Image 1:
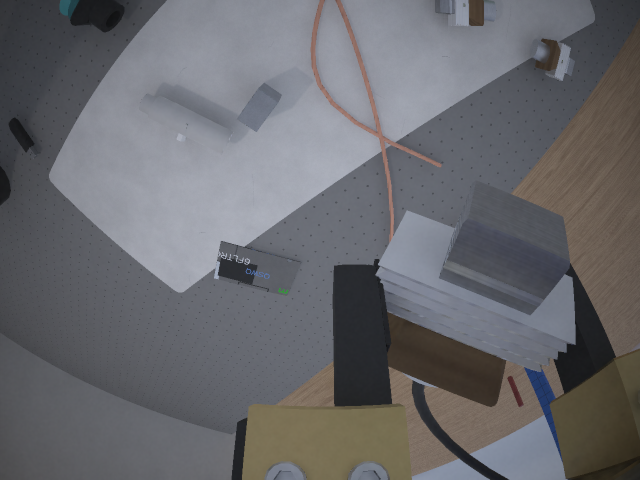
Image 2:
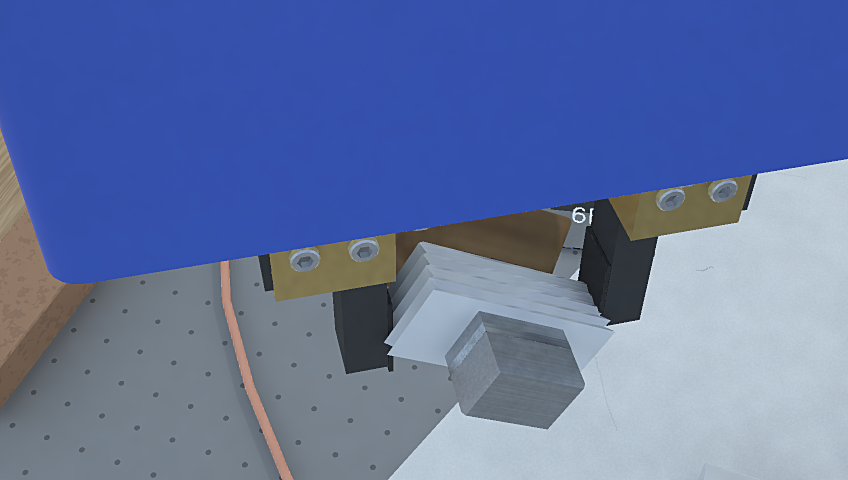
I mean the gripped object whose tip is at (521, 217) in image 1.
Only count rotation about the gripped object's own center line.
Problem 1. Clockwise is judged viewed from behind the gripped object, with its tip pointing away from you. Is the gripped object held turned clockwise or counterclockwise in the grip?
counterclockwise
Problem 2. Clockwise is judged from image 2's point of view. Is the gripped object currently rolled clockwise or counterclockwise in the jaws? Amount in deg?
29° clockwise
